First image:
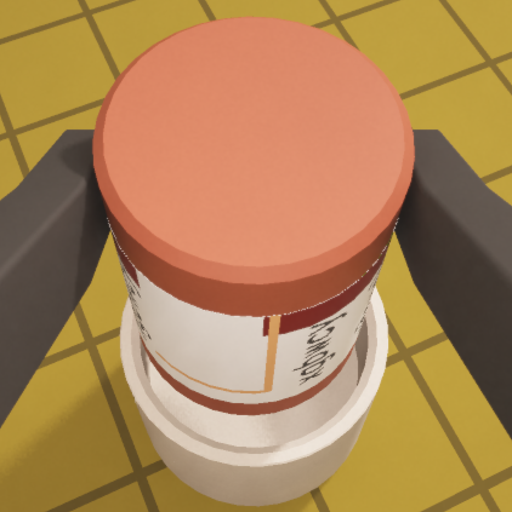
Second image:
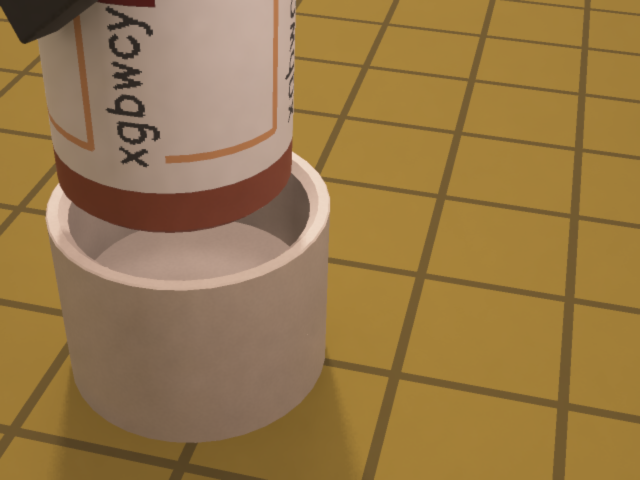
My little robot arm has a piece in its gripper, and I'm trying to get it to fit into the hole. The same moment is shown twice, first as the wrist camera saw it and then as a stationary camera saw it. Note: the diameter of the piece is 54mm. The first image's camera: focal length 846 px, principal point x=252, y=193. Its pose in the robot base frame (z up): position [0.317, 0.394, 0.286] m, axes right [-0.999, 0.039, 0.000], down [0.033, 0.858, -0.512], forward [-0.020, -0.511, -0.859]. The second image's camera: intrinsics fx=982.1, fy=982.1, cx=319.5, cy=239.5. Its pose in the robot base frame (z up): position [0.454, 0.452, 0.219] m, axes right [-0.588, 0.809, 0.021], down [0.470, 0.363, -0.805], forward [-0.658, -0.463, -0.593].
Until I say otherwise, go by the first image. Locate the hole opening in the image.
x=254, y=329

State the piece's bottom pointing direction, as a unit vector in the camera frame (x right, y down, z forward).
[-0.02, 0.51, 0.86]

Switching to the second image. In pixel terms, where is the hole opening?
x=189, y=199

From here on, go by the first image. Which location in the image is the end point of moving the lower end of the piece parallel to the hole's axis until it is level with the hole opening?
x=248, y=320

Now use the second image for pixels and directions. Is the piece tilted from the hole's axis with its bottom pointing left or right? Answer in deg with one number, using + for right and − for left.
-1

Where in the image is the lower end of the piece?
x=176, y=170

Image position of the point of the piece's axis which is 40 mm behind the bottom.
x=167, y=9

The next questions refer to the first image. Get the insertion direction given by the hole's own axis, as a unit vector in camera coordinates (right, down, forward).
[0.00, 0.51, 0.86]

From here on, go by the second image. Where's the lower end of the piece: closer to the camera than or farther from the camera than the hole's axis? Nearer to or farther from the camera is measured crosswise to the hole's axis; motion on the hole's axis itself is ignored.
Farther

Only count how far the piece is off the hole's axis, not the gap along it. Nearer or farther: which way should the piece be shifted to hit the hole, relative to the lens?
Nearer

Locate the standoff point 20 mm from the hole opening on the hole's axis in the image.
x=184, y=126

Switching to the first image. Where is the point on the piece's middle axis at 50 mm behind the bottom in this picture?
x=251, y=207

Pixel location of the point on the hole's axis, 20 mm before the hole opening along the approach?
x=254, y=296

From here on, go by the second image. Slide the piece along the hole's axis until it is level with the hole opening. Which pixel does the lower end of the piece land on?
x=178, y=198

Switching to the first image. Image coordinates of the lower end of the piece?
x=248, y=308
